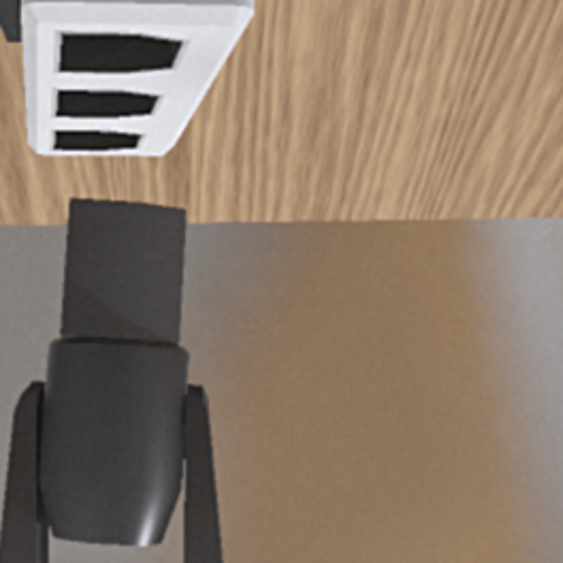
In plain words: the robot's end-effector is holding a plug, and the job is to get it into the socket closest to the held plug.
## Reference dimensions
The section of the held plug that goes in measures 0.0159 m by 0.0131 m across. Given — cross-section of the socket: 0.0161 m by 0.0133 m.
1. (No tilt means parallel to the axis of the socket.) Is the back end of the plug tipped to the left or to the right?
left
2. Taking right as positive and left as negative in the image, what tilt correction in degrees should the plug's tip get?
-3.7°
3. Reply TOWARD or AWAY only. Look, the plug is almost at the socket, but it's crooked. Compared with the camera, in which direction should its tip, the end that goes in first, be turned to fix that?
TOWARD
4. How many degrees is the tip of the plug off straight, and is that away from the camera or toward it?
2.6°, away from the camera
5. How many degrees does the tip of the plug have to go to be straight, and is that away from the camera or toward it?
2.6°, toward the camera
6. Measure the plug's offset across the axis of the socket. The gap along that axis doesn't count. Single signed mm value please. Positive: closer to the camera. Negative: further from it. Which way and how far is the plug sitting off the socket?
-4.6
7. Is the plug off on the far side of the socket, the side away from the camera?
Yes
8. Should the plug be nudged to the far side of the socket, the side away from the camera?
No
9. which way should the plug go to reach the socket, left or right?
left
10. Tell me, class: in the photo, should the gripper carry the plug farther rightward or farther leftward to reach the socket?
It should carry it farther leftward.
